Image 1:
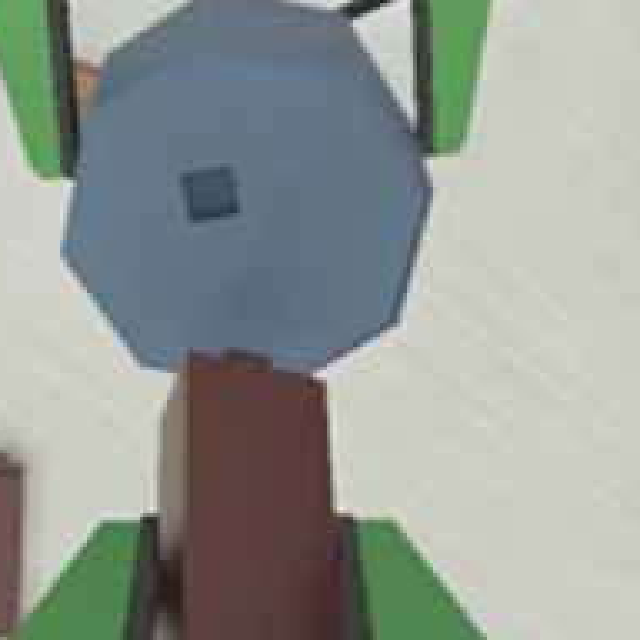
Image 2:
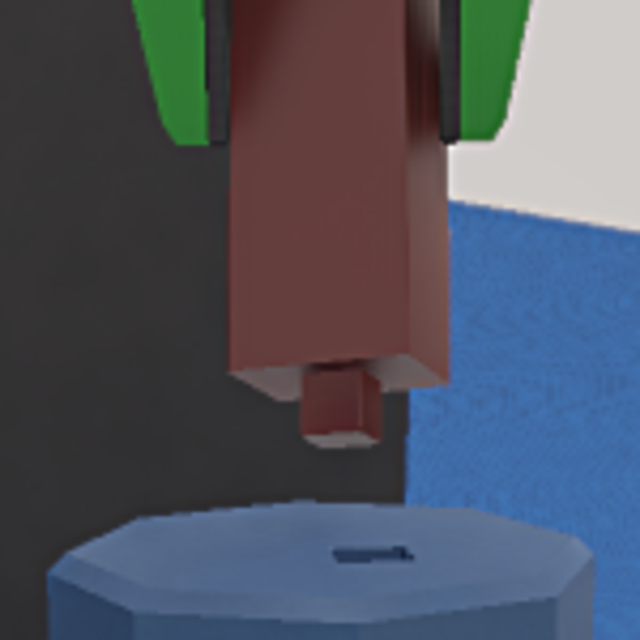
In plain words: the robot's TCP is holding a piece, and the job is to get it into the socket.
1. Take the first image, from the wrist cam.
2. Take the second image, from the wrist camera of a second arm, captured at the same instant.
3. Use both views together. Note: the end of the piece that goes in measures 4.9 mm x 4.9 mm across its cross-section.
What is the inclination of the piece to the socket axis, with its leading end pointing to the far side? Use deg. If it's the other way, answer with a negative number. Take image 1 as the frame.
-21

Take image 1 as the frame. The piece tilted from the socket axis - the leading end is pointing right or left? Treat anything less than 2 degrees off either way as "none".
none

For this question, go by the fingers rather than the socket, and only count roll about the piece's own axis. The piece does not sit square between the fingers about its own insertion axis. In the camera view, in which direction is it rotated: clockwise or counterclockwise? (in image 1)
Clockwise

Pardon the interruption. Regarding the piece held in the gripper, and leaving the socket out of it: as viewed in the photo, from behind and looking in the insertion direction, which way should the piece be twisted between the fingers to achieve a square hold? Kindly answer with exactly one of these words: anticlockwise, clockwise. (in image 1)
anticlockwise

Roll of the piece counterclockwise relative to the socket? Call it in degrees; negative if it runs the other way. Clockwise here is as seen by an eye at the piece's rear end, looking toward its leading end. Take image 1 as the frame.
-27

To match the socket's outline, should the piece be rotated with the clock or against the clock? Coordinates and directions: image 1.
against

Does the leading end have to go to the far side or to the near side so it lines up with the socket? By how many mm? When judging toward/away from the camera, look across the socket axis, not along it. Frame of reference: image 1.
16.4 mm to the near side

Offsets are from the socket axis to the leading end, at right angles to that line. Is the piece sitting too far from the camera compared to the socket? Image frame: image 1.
Yes
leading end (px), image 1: [241, 368]
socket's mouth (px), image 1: [210, 195]
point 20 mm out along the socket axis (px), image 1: [207, 261]
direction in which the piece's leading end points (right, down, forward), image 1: [-0.02, -0.67, 0.74]
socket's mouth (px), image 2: [372, 554]
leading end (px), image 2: [341, 440]
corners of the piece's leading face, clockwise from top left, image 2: [298, 436], [360, 431], [382, 444], [322, 449]
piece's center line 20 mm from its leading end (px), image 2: [340, 186]
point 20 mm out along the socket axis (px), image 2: [369, 262]
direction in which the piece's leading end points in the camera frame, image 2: [0.00, 0.99, -0.17]
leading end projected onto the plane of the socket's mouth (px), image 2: [342, 512]
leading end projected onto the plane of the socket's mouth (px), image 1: [241, 347]

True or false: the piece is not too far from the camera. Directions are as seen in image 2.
False

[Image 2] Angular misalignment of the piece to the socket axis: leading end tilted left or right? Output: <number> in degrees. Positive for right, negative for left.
0

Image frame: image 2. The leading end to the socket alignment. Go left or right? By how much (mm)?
2.2 mm right

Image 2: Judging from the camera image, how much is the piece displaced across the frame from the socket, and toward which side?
2.2 mm toward the left
